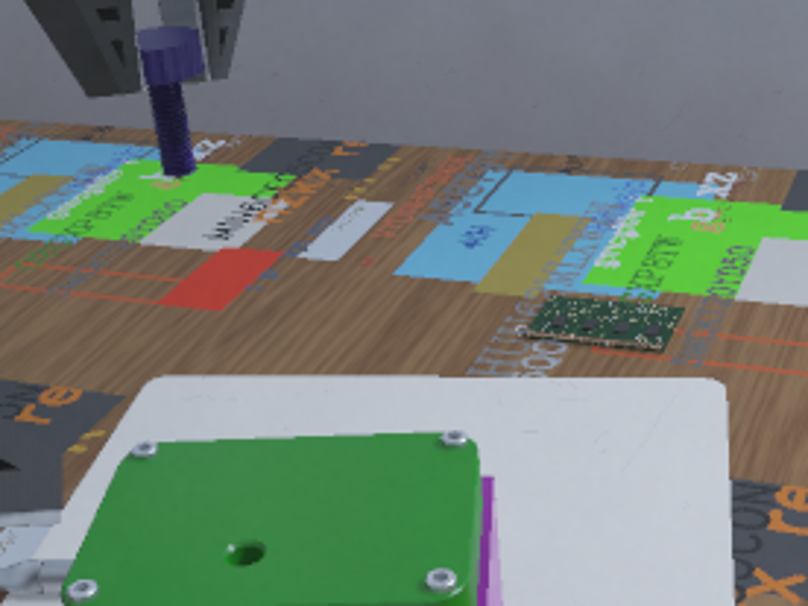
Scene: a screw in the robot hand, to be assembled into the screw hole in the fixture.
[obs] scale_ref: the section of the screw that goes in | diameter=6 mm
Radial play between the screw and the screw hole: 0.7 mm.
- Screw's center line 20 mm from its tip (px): (159, 57)
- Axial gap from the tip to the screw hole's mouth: 81.9 mm
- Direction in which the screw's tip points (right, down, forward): [0.07, 0.85, 0.51]

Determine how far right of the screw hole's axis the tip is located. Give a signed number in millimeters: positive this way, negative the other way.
+0.8
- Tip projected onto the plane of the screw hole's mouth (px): (249, 554)
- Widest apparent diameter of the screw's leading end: 34 px
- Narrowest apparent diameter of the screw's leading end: 11 px
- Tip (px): (179, 171)
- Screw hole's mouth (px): (244, 552)
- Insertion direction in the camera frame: [0.07, 0.85, 0.51]
